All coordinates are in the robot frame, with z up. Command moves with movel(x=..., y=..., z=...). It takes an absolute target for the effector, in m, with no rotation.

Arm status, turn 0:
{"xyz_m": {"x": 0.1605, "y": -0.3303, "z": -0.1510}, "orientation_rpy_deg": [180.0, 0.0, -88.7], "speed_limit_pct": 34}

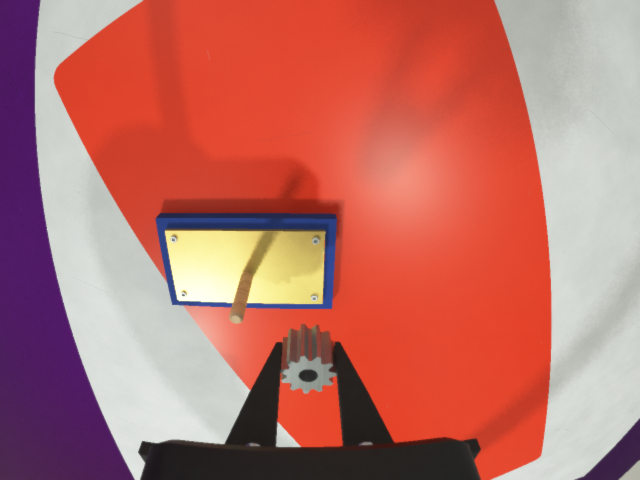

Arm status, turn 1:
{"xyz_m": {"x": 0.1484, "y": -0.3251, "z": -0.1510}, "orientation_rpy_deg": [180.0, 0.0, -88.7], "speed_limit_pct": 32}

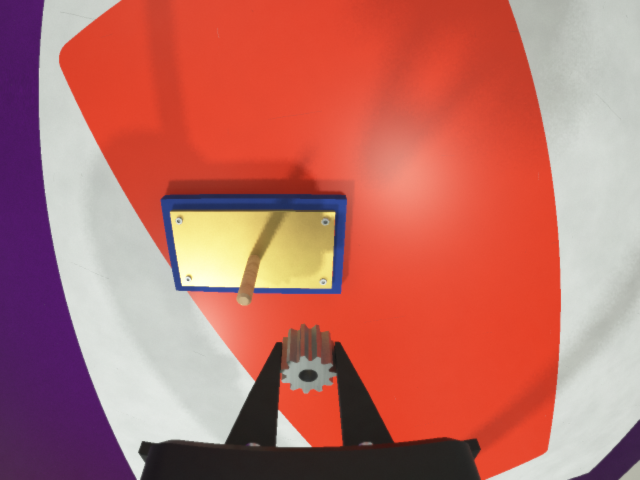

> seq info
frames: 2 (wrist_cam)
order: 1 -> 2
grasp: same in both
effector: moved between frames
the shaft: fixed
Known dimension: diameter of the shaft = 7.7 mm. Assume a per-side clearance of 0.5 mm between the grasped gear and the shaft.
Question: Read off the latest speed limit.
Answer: 32%
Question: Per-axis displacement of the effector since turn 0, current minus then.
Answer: {"x": -0.0121, "y": 0.0052, "z": 0.0000}
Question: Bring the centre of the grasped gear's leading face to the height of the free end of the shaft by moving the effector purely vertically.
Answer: movel(x=0.1484, y=-0.3251, z=-0.1620)
